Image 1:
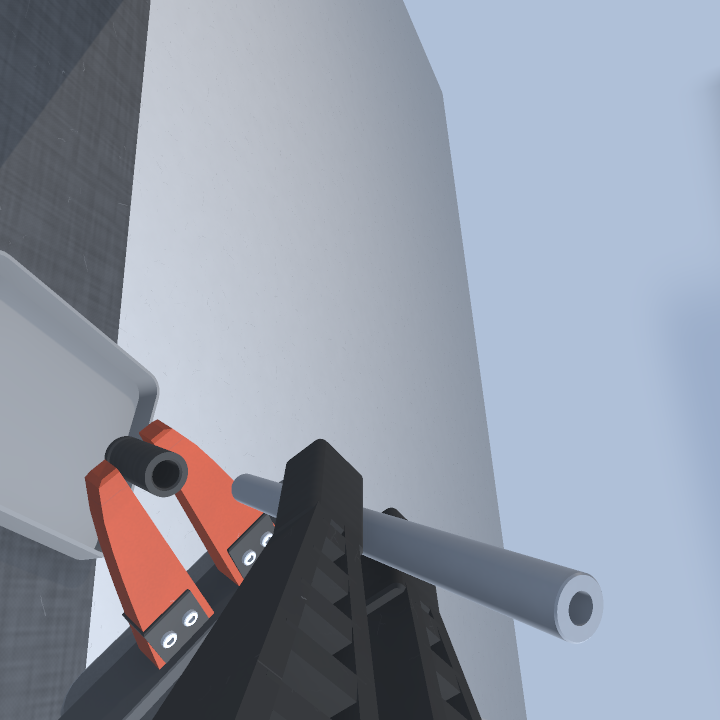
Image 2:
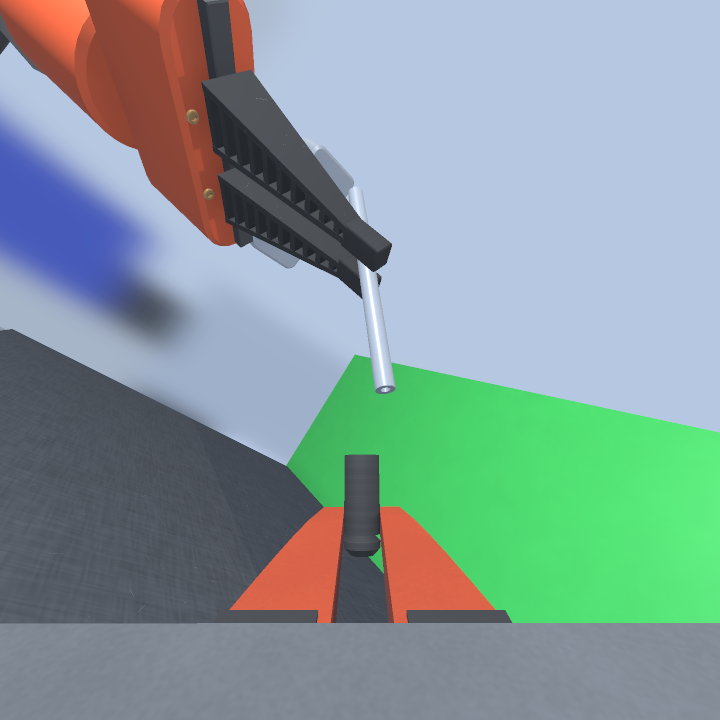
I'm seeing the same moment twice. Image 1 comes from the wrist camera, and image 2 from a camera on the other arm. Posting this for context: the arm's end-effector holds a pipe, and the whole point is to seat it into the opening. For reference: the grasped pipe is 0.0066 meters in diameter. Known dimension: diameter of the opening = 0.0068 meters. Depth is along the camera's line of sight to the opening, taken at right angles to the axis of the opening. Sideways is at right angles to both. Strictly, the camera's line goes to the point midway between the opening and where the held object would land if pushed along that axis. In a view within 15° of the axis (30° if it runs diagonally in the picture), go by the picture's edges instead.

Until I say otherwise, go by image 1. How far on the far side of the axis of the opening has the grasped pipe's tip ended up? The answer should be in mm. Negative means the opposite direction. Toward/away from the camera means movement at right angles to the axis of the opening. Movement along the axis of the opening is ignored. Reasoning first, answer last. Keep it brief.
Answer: Image 1: tip at (245, 488), opening at (166, 474)
Image 2: tip at (385, 389), opening at (361, 455)
Let g be the gap along the axis, d the offset away from image 1's camera, and s the offset downward in image 1
s ≈ -3.9 mm
In image 1 it looks 16.8 mm out along the axis: 0.46 g + 0.89 d + 0.02 s = 16.8
In image 2 it looks 20.0 mm out along the axis: 1.0 g + 0.04 d + 0.02 s = 20.0
Solving: g = 19.7 mm, d = 8.8 mm
Answer: 8.8
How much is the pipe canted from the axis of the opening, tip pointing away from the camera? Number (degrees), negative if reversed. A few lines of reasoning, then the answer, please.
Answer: Tip at (245, 488)
50 mm back along its center line: (350, 526)
If it were straight, that would be at (402, 550)
The difference has a component of 50.8 px nearer to the camera
At about 4.36 px/mm, that's 50.8 / 4.36 = 11.7 mm
Its rear end leans asin(11.7 / 50) = 14° that way, so its tip points further from the camera
Answer: 14
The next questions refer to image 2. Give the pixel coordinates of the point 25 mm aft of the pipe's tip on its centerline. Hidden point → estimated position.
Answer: (375, 324)
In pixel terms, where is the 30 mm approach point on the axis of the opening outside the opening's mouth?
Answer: (361, 364)
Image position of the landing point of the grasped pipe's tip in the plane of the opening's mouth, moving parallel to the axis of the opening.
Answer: (386, 454)
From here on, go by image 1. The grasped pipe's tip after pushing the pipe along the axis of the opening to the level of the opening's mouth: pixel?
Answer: (203, 472)
